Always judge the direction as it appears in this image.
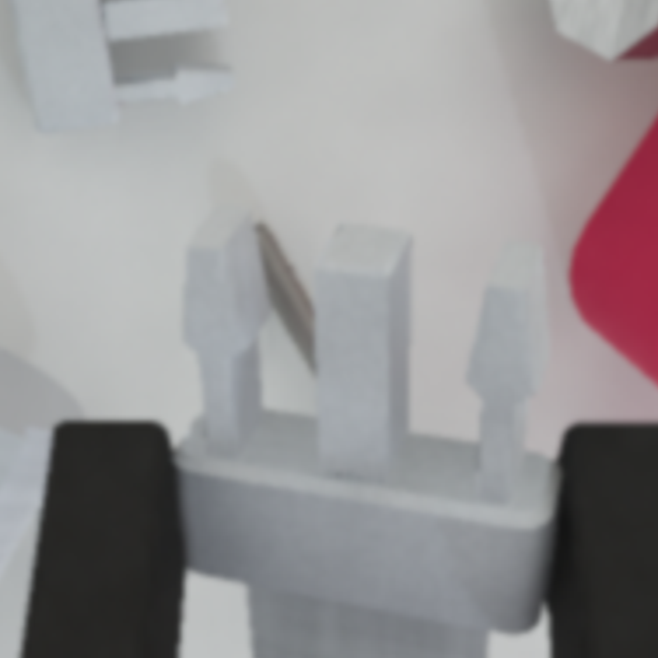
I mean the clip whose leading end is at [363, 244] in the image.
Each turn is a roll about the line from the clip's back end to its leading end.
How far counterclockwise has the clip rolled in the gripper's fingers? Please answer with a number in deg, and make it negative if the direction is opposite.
-15
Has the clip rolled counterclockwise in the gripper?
No
